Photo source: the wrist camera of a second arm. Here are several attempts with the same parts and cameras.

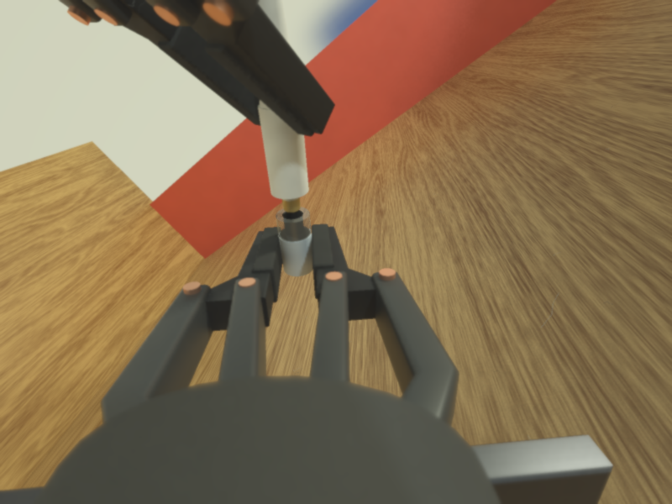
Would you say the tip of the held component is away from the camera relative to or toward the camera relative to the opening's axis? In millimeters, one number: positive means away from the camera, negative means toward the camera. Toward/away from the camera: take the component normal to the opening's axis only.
0.0
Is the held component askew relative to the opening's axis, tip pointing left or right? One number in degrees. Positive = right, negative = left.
0
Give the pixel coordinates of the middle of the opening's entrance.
[292, 214]
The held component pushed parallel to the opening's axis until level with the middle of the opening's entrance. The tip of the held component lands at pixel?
[292, 214]

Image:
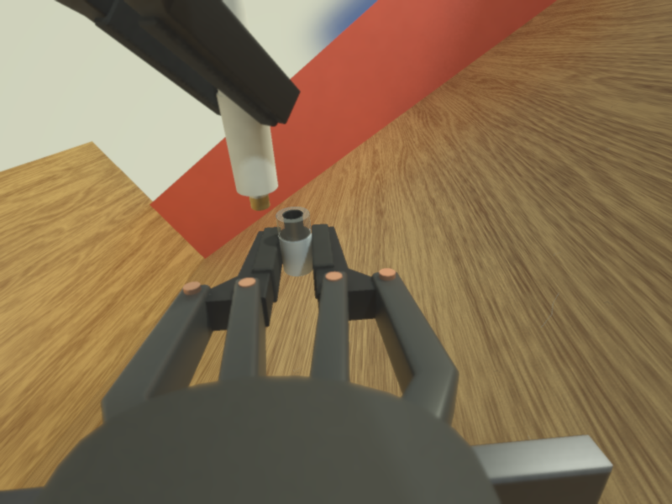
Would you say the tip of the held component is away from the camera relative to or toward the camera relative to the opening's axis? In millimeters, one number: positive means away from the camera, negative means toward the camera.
-6.6
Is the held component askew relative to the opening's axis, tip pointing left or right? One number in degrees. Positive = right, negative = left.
0
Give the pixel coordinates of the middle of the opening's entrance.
[292, 214]
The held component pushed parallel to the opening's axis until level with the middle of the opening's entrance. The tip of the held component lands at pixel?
[264, 227]

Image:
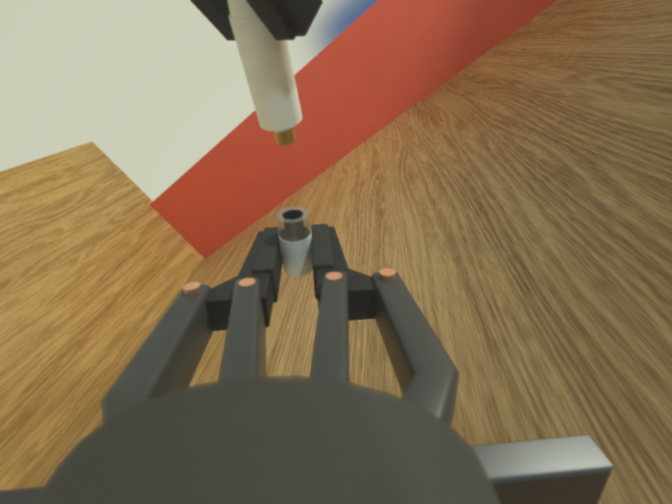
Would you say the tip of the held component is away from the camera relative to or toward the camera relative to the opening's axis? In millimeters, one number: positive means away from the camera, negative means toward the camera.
-1.7
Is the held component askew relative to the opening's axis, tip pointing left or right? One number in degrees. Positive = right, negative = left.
7
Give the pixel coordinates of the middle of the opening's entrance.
[292, 214]
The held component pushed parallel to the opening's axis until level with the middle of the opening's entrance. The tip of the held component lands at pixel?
[294, 216]

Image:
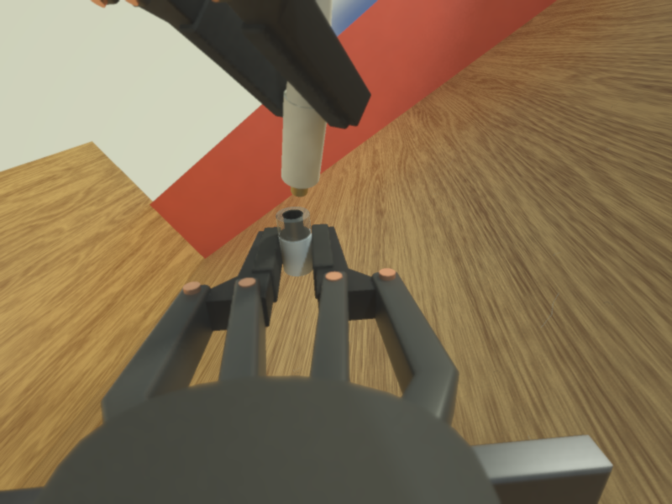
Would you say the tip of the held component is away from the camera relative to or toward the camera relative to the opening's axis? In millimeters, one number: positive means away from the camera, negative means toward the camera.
3.1
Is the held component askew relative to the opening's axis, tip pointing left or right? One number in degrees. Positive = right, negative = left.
-8
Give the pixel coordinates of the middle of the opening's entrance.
[292, 214]
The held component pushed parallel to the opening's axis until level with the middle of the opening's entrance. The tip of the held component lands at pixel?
[301, 209]

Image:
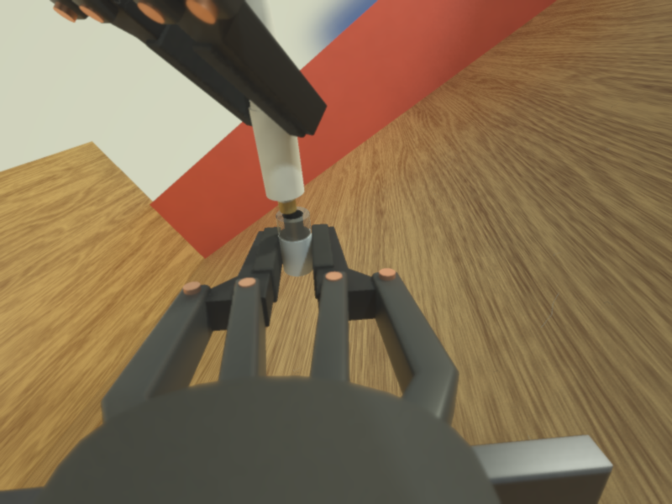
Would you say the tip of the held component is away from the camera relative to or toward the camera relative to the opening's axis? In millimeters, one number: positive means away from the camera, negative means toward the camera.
-1.2
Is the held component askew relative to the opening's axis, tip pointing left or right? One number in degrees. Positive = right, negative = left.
2
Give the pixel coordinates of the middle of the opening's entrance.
[292, 214]
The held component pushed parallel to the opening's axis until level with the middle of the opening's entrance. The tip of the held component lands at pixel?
[289, 216]

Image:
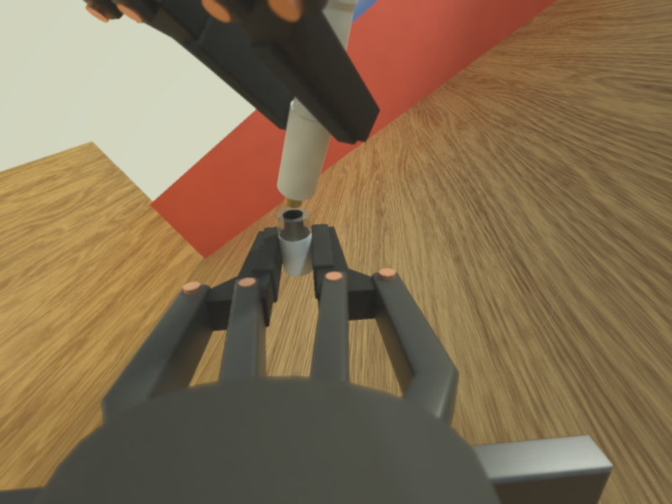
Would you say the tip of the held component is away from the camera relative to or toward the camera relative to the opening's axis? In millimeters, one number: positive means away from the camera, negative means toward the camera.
-1.1
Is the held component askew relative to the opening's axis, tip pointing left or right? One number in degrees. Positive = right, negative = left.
-14
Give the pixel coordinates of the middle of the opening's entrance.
[292, 214]
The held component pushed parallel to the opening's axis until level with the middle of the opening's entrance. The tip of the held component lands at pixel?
[294, 215]

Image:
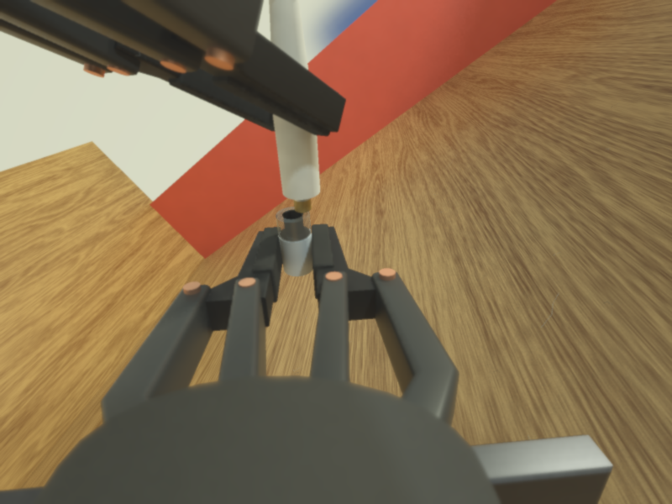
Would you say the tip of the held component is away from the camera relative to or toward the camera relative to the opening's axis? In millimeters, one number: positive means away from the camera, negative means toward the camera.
0.1
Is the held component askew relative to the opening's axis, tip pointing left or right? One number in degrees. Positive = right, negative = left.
0
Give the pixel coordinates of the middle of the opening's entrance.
[292, 214]
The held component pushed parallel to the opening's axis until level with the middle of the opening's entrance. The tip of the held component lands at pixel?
[303, 213]
